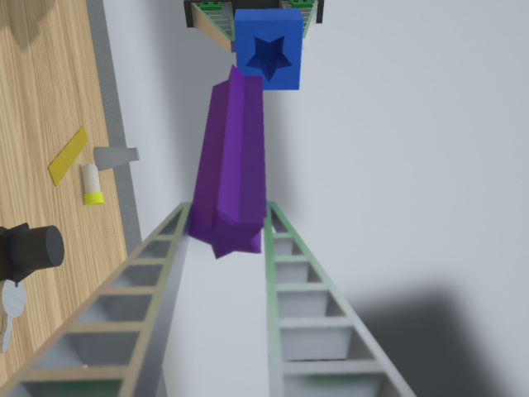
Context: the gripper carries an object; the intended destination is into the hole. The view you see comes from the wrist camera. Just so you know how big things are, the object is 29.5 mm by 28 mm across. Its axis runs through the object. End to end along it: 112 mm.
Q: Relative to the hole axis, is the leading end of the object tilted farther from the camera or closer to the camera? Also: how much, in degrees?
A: 5° closer

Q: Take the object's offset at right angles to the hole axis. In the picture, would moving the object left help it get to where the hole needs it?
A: No

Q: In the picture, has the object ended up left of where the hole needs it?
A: Yes

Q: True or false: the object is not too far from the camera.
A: False

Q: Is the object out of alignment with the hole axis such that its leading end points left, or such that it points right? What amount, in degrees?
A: 0°

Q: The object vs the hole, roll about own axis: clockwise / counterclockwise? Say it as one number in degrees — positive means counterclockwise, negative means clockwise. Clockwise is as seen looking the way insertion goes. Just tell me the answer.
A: -25
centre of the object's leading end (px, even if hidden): (239, 87)
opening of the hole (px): (268, 57)
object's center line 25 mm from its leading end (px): (238, 110)
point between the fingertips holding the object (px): (228, 209)
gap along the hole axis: 20.9 mm
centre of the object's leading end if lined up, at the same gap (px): (270, 69)
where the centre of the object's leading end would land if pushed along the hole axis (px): (240, 74)
